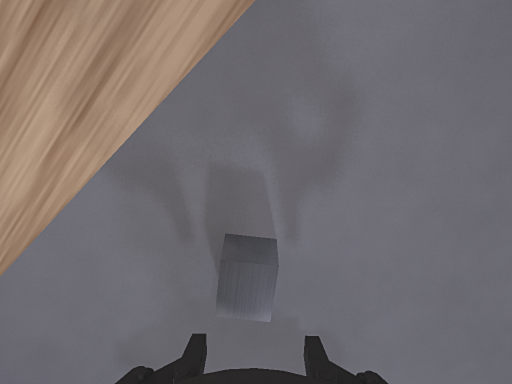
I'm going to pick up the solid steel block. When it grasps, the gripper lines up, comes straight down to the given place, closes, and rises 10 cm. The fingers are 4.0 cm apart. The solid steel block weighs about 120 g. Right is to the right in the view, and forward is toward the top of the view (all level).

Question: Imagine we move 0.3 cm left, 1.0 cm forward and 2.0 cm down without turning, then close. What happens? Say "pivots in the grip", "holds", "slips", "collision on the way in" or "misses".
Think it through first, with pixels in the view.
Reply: Open fingertips: (205, 295) and (294, 297)
Their height above the table: 0.9 cm
Way in: clear.
The fingers overlap it by 1.6 cm from their tips.
Width at the pads: 2.3 cm
Once gripped, the pads press on it head-on.
Weight: about 120 g
Center of mass: (246, 276), 1.2 cm horizontally from the middle of where it's gripped
The pads can hold that.
Answer: holds

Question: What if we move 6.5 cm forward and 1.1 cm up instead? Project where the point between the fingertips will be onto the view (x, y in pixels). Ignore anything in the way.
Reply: (254, 207)

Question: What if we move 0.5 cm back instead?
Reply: (254, 355)
